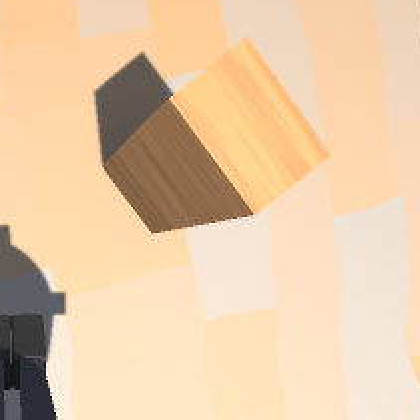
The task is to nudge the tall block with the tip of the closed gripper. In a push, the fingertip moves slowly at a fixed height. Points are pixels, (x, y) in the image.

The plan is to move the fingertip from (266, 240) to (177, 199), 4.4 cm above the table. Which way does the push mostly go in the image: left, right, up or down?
left

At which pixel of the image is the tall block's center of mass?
(186, 162)

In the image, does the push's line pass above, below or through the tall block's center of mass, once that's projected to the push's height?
Below it

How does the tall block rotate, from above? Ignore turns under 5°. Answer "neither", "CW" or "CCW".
CW
